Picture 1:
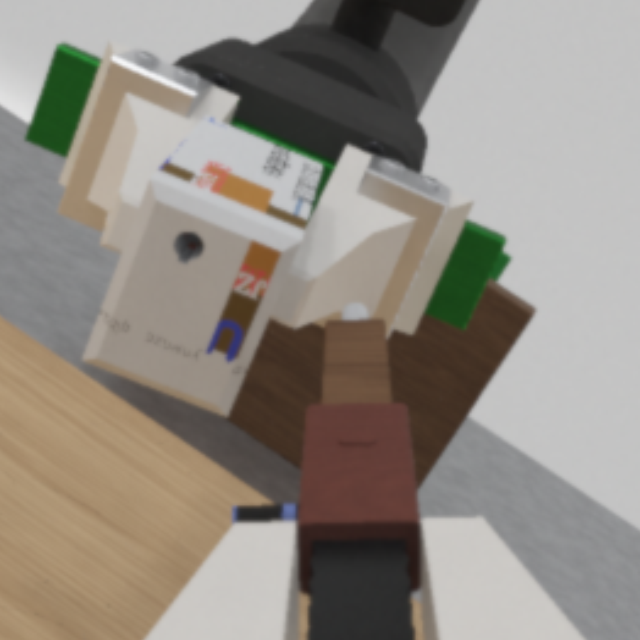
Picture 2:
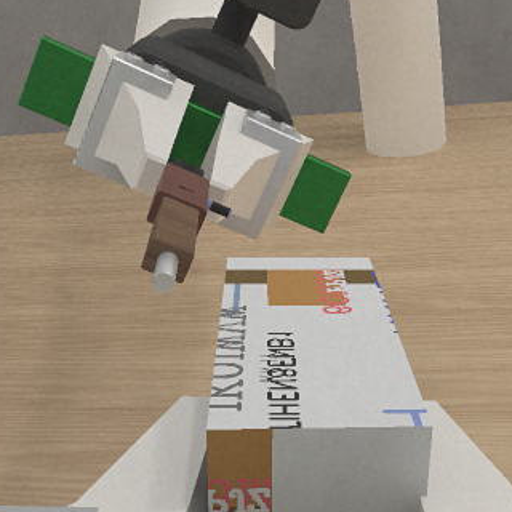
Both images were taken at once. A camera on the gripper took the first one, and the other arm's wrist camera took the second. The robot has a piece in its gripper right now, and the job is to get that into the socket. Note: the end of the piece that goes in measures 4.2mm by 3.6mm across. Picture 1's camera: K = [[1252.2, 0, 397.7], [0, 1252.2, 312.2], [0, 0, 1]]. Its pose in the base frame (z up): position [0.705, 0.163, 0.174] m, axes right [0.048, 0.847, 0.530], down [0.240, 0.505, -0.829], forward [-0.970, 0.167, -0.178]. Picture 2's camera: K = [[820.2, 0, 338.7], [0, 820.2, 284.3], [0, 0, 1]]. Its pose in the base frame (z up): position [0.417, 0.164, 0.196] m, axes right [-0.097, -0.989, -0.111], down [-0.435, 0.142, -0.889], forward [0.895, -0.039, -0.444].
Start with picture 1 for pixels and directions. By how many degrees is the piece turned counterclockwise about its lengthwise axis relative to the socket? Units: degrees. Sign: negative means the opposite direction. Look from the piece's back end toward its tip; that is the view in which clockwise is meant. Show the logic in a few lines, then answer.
Across its tip, its midline runs from [342, 314] to [368, 314]
Matched to the socket, that would run from [343, 309] to [367, 319]
So it's rolled about 24° counterclockwise
=> 24
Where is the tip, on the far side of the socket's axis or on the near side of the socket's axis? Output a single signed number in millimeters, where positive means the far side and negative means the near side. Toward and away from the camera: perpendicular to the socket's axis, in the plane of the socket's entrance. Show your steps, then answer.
Picture 1: tip at [355, 314], socket at [188, 245]
Picture 2: tip at [163, 282], socket at [315, 290]
Let g be the gap along the axis, d the offset away from picture 1's camera, and s the offset to the right in picture 1
s ≈ 24.5 mm
In picture 1 it looks -3.6 mm out along the axis: 0.31 g + 0.93 d - 0.22 s = -3.6
In picture 2 it looks 5.3 mm out along the axis: 0.36 g - 0.9 d + 0.23 s = 5.3
Solving: g = 2.1 mm, d = 1.2 mm
=> 1.2
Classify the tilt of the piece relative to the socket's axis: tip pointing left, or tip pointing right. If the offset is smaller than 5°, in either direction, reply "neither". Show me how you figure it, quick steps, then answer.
Tip at [355, 314]
50 mm back along its center line: [358, 478]
If it were straight, that would be at [339, 472]
The difference has a component of 20.3 px right
At about 9.98 px/mm, that's 20.3 / 9.98 = 2.0 mm
Its back end leans asin(2.0 / 50) = 2° that way, so its tip points left
=> neither
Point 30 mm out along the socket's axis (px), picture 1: [147, 315]
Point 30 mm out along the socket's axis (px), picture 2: [306, 235]
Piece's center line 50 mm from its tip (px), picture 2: [179, 202]
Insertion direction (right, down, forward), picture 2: [0.09, 0.35, -0.93]
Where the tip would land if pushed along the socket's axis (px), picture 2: [162, 287]
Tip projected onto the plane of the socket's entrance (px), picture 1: [355, 310]
